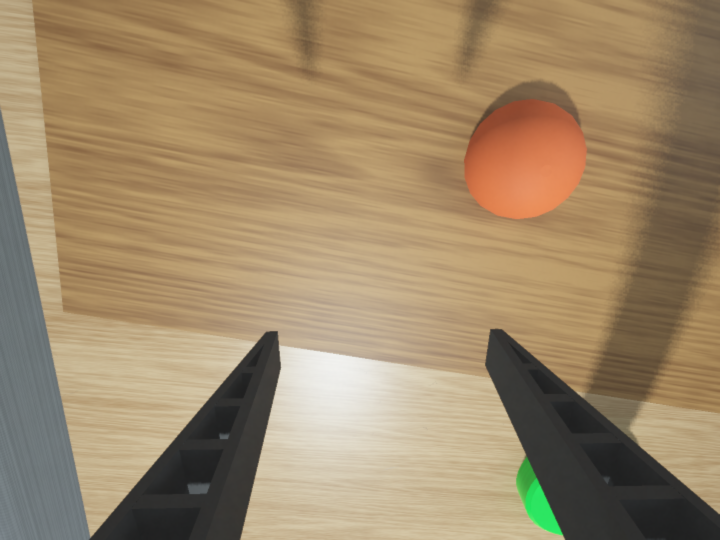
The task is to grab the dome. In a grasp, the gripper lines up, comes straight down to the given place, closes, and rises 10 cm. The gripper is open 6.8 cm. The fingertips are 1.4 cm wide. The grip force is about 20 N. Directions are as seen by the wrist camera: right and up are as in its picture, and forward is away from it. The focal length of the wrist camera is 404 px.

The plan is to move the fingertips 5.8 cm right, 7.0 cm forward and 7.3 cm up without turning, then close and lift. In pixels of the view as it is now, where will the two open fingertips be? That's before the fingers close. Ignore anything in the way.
(424, 175) and (559, 175)

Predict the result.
A finger hits the dome on the way in.

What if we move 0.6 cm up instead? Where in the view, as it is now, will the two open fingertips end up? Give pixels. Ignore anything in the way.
(279, 331) and (487, 329)

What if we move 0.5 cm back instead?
(276, 353) and (492, 350)

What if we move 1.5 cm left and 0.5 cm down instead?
(232, 366) and (440, 363)

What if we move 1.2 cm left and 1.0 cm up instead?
(243, 320) and (451, 318)

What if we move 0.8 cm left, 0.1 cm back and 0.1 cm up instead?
(255, 347) and (465, 344)

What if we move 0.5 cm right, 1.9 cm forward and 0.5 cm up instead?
(301, 327) and (483, 325)

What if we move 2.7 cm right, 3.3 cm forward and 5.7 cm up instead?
(360, 194) and (526, 193)

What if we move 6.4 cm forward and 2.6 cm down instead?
(305, 377) and (446, 375)
